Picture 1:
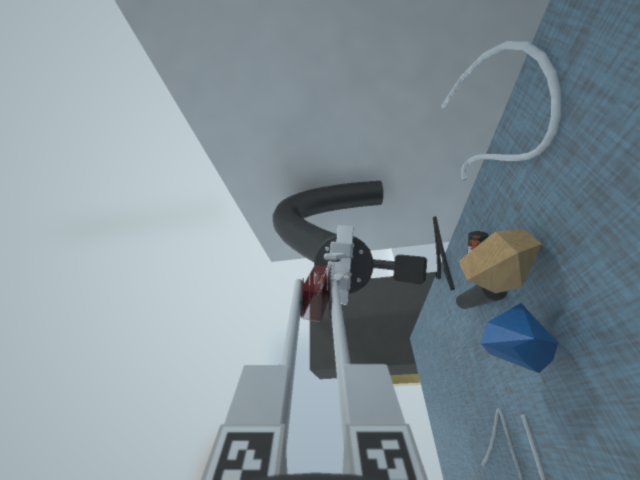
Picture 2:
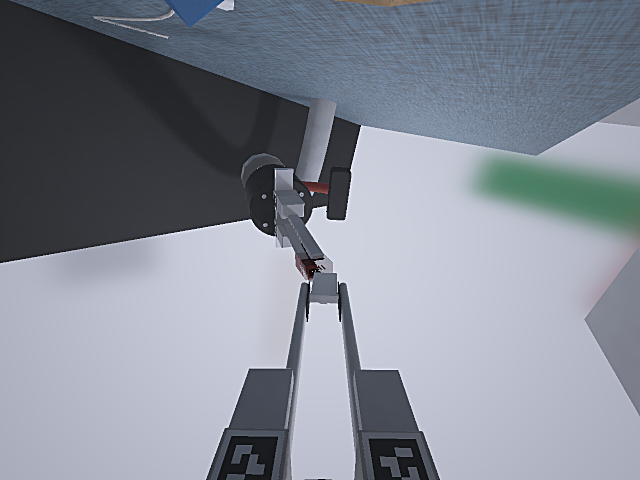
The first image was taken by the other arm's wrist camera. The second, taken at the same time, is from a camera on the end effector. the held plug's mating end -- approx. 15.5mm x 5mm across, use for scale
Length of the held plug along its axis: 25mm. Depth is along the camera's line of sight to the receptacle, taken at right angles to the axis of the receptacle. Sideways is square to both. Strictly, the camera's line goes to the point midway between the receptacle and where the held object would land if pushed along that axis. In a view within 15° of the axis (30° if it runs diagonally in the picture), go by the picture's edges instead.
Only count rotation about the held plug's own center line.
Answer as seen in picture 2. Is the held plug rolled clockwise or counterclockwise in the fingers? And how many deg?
0°
